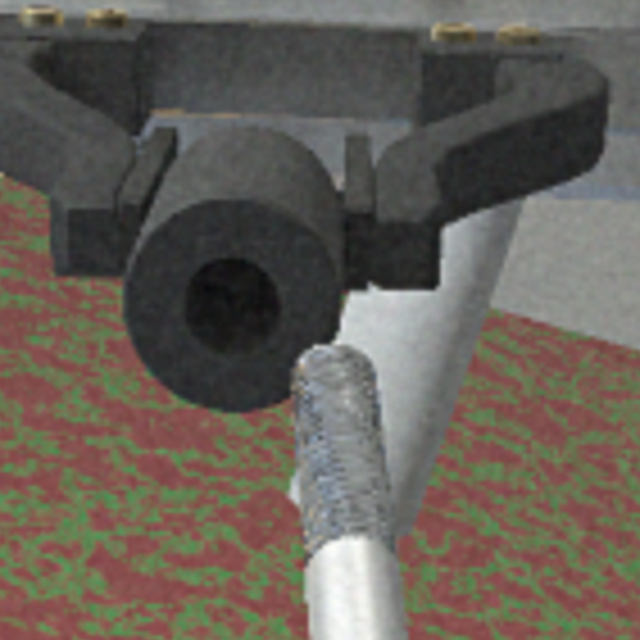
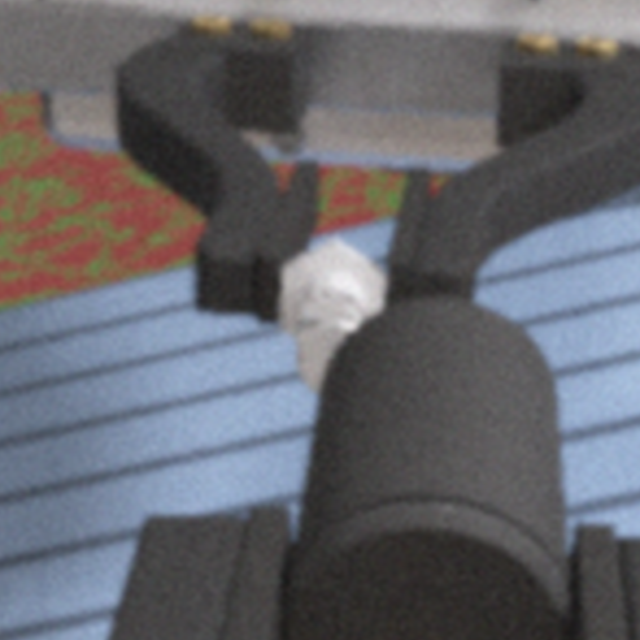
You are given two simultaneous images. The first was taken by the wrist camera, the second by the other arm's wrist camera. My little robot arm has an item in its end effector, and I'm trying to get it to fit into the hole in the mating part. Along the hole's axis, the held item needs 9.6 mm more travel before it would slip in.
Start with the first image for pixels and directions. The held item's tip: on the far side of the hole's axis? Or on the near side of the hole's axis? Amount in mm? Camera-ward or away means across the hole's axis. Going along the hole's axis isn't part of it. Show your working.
The first image: tip at [333, 378], hole at [231, 307]
The second image: tip at [336, 362], hole at [438, 404]
Let g be the gap along the axis, d the offset away from the first image's camera, and s the offset to the right in the first image
s ≈ 7.7 mm
In the first image it looks 3.0 mm out along the axis: 0.26 g + 0.96 d - 0.1 s = 3.0
In the second image it looks 2.7 mm out along the axis: 0.47 g - 0.88 d - 0.09 s = 2.7
Solving: g = 9.7 mm, d = 1.3 mm
Final answer: far side, 1.3 mm
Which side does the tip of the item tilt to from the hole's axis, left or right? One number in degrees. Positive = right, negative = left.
-6
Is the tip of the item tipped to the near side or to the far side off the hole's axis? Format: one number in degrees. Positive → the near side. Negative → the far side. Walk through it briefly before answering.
Tip at [333, 378]
20 mm back along its center line: [352, 568]
If it were straight, that would be at [330, 478]
The difference has a component of 92.4 px to the far side
At about 15.56 px/mm, that's 92.4 / 15.56 = 5.9 mm
Its rear end leans asin(5.9 / 20) = 17° that way, so its tip points to the near side
Final answer: 17
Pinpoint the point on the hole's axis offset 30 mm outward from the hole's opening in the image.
[202, 442]
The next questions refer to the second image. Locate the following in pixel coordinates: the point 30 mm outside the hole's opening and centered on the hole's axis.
[447, 231]
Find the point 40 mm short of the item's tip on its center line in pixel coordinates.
[332, 295]
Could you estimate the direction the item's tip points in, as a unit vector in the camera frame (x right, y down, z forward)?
[0.05, 0.29, -0.96]
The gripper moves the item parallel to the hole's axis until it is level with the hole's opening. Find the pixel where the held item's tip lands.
[326, 425]
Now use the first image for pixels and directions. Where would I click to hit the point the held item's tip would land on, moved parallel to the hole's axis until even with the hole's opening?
[334, 339]
